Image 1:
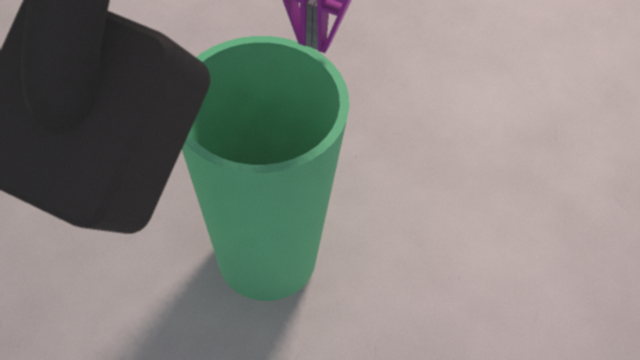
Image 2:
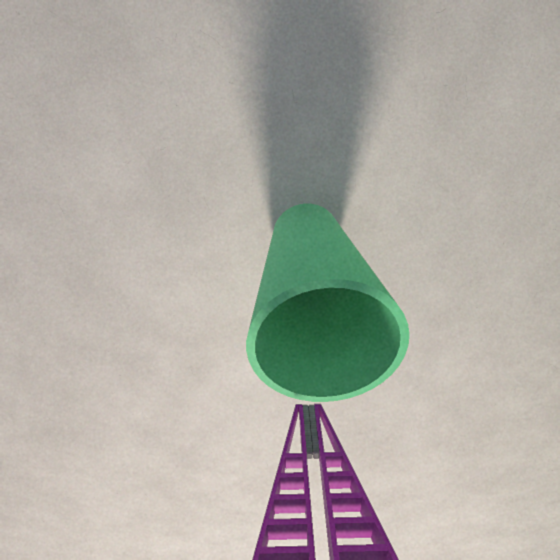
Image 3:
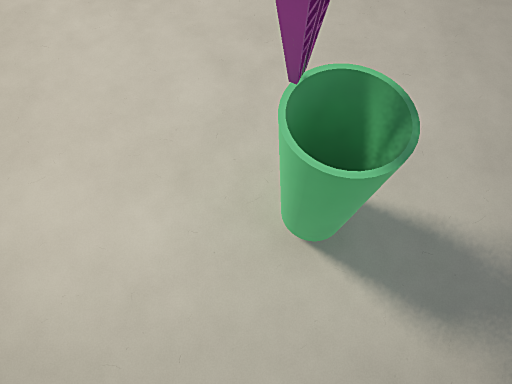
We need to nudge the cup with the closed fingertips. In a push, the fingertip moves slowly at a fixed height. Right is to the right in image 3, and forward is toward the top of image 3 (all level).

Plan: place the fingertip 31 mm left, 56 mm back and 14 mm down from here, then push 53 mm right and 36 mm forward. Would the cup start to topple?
Yes.
